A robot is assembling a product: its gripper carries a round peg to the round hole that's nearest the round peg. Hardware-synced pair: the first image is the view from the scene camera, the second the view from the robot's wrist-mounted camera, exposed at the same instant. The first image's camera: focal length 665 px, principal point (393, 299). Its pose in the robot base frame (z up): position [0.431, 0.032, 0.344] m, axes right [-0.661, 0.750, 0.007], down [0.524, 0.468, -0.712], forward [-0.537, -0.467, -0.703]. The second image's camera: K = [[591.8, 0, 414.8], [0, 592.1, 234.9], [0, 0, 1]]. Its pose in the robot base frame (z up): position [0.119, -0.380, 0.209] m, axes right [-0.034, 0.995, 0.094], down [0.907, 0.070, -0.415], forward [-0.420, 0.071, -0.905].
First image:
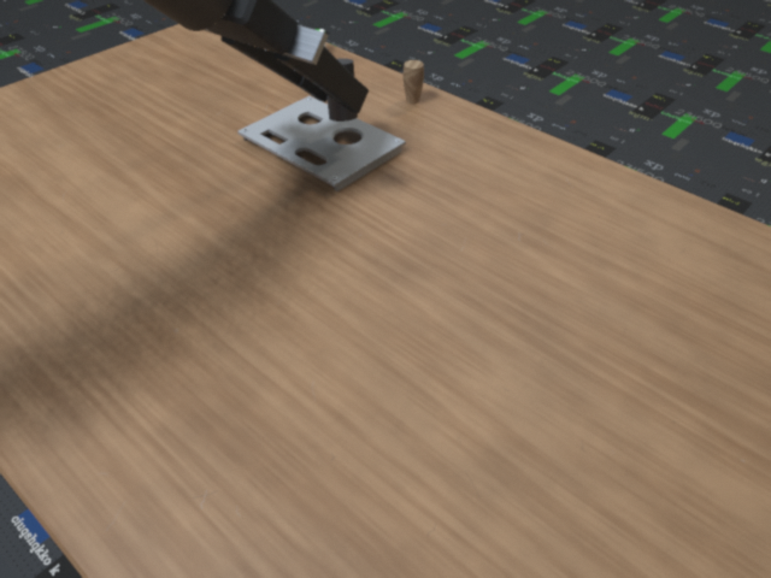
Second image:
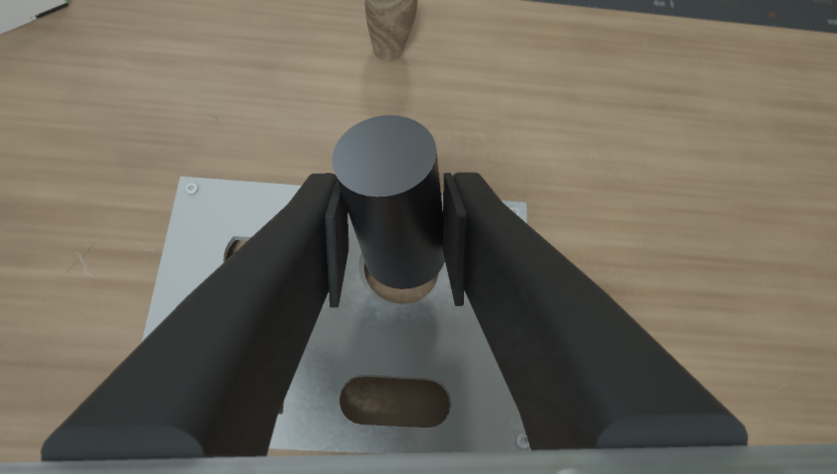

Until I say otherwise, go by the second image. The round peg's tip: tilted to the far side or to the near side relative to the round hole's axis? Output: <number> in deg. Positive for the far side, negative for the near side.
-6
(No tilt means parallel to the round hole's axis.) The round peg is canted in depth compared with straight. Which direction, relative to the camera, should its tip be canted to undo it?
Away from the camera
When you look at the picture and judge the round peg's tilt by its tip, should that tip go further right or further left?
The tip should go further left.
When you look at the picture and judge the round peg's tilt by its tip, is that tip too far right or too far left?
The tip is too far right.
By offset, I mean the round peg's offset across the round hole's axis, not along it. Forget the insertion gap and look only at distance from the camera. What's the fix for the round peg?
Move it away from the camera.
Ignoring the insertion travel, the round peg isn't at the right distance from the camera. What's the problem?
It's too close to the camera.
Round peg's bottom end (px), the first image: (343, 117)
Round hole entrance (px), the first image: (347, 135)
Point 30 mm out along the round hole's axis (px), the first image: (345, 106)
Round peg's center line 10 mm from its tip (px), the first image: (342, 106)
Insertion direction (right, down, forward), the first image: [-0.01, 0.71, 0.70]
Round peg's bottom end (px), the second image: (405, 252)
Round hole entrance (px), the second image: (402, 266)
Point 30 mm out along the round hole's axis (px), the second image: (409, 231)
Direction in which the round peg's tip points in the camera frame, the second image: [0.10, 0.53, 0.84]
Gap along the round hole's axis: 21.0 mm
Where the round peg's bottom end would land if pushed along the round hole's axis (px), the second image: (400, 274)
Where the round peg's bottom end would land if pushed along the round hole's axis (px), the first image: (344, 137)
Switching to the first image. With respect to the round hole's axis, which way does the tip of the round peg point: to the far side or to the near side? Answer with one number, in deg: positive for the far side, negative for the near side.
-13
